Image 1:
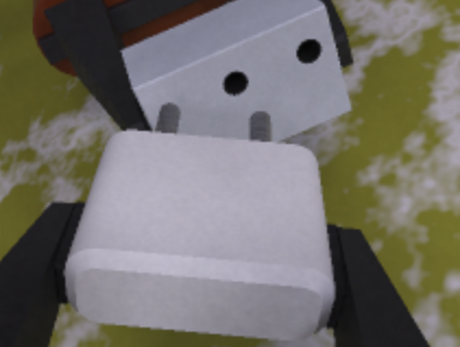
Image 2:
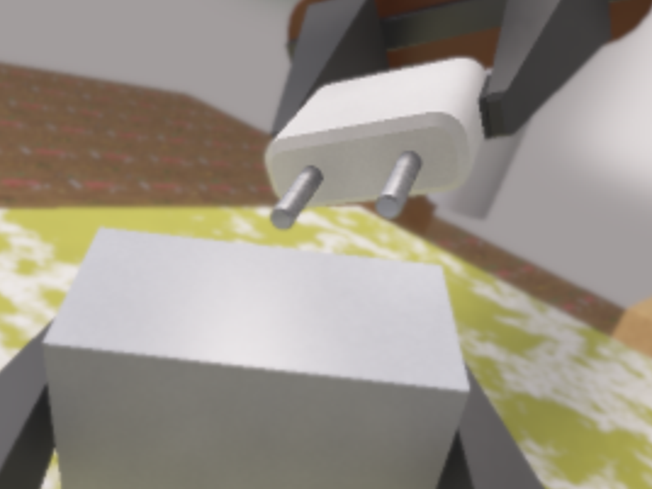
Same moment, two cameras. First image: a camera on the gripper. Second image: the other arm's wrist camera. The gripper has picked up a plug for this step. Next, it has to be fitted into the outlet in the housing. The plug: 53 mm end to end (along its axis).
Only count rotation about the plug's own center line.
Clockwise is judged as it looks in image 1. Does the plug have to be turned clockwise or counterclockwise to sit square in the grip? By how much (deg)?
0.0 degrees
